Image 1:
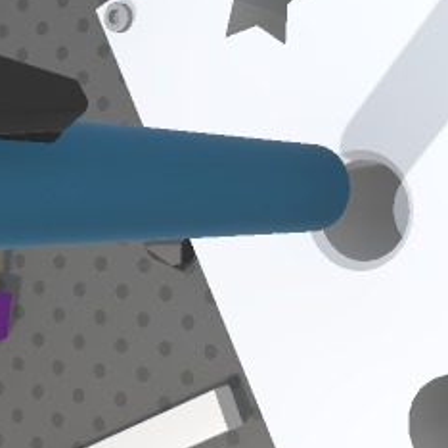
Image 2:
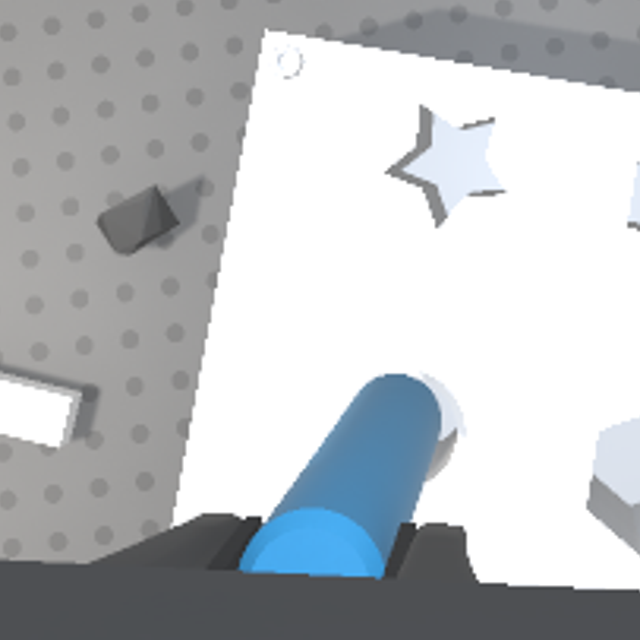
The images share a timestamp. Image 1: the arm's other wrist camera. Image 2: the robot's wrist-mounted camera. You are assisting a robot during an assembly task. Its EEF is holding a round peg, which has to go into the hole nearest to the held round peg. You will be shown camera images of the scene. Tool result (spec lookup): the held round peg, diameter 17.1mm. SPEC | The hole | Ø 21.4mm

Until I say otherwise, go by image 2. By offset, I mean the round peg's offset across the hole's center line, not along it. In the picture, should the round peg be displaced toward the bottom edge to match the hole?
Yes
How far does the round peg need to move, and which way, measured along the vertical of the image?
5.4 mm toward the bottom
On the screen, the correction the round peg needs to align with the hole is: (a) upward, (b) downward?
(b) downward
